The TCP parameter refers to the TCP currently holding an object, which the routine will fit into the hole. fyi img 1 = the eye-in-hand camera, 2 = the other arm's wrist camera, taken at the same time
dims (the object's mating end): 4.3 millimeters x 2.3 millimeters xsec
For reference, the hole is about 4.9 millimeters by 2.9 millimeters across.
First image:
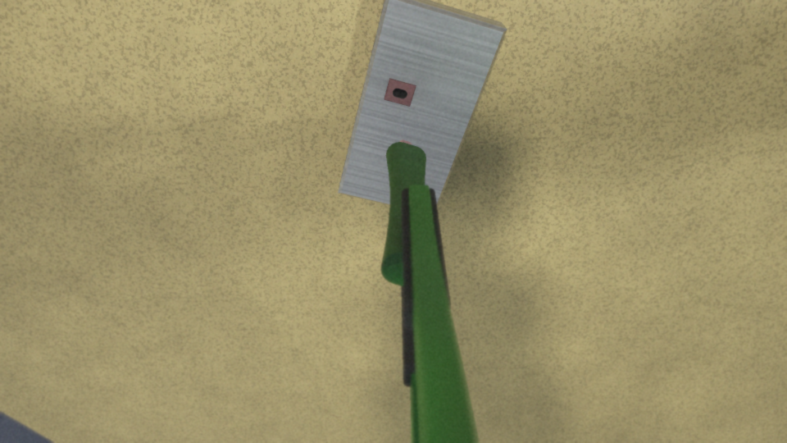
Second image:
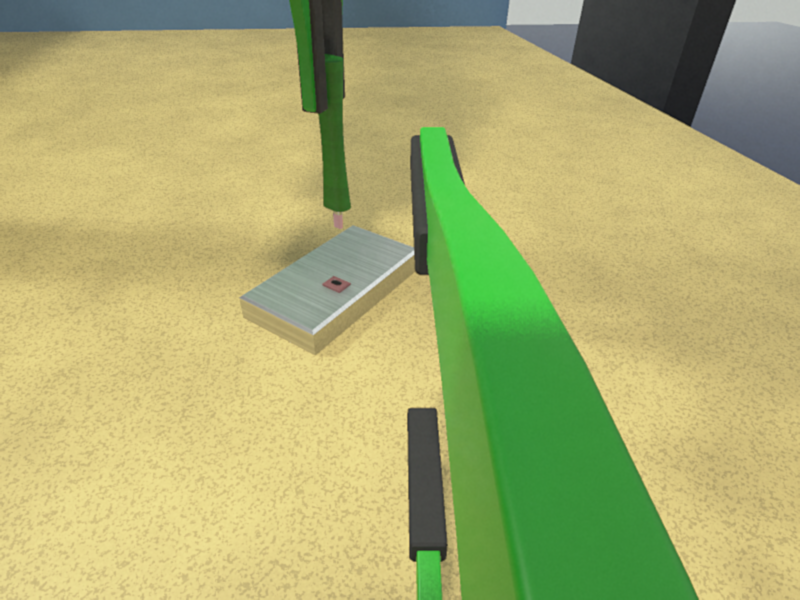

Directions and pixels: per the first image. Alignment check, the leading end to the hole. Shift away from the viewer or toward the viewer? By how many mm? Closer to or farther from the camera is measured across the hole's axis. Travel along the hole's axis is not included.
8.9 mm toward
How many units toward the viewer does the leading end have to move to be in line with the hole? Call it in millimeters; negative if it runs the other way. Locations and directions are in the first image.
8.9
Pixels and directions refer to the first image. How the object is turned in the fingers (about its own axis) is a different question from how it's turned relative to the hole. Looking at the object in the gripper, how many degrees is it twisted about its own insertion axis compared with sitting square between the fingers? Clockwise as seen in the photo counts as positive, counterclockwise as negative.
18°
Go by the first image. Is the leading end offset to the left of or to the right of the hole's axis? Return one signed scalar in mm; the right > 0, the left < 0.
1.2
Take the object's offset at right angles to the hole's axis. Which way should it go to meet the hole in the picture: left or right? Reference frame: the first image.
Left
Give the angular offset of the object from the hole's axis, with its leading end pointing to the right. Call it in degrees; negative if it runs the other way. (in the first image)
0
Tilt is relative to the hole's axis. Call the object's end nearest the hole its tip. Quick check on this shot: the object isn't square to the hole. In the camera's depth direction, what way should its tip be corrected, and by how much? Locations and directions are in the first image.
Toward the camera, 2°
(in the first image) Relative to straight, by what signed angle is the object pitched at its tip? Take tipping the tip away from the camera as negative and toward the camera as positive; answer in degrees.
-2°
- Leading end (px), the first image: (405, 144)
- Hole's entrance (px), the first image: (399, 93)
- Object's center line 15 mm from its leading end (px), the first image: (406, 164)
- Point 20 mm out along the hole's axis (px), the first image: (400, 115)
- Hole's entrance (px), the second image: (336, 282)
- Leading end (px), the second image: (338, 226)
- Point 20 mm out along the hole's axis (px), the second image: (333, 241)
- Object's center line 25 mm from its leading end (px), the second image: (334, 170)
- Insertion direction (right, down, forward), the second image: [-0.02, 0.80, 0.60]
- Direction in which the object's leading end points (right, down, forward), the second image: [-0.01, 0.78, 0.63]
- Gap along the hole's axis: 22.0 mm
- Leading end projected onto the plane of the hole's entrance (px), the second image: (341, 271)
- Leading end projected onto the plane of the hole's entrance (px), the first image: (404, 117)
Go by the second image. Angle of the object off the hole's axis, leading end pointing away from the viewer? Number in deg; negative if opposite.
2
